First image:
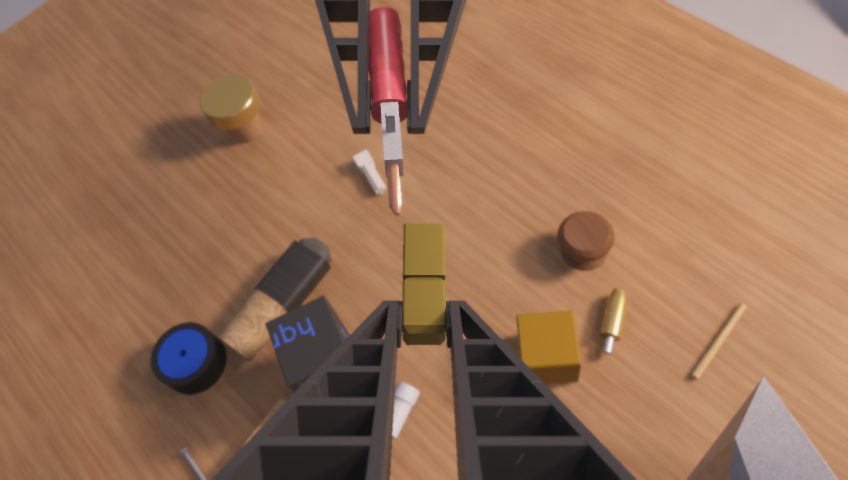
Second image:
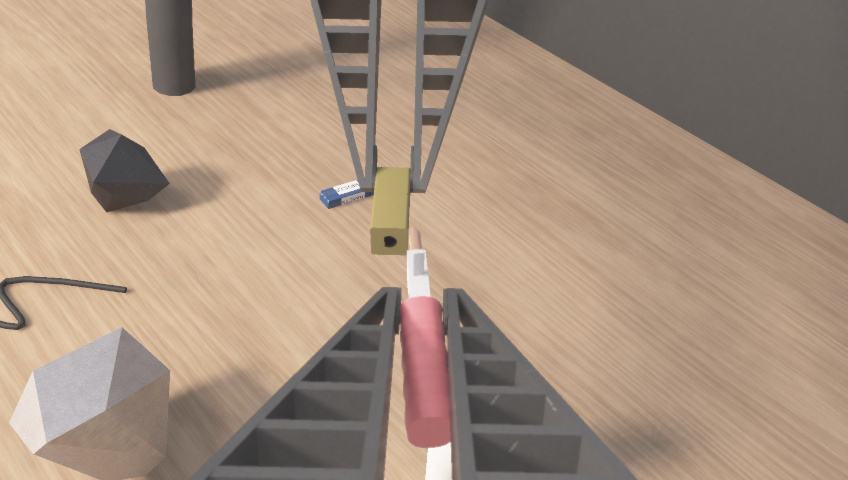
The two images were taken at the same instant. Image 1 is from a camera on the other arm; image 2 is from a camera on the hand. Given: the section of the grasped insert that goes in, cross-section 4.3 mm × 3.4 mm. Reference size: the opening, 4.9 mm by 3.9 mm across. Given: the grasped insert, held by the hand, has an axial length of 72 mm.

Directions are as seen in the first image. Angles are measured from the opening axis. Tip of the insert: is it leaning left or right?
Right.
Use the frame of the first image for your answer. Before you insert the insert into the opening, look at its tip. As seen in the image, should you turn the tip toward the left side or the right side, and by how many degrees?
The left side, 5 degrees
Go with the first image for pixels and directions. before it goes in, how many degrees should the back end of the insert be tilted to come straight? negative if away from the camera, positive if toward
-4°
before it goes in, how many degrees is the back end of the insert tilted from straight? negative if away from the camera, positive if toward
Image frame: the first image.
+4°
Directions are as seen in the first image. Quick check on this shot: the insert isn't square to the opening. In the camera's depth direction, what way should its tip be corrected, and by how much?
Toward the camera, 4°
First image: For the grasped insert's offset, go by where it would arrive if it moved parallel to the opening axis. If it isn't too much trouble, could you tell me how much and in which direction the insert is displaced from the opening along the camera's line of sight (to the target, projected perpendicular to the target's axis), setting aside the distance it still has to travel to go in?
7.1 mm toward the camera
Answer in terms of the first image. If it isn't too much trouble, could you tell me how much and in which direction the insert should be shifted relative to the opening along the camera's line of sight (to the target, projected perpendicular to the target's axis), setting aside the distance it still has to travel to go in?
7.1 mm away from the camera
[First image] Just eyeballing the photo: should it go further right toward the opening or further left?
It should go further right.
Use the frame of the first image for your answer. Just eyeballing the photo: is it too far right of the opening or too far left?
It's too far left.
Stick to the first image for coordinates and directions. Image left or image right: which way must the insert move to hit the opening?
Image right
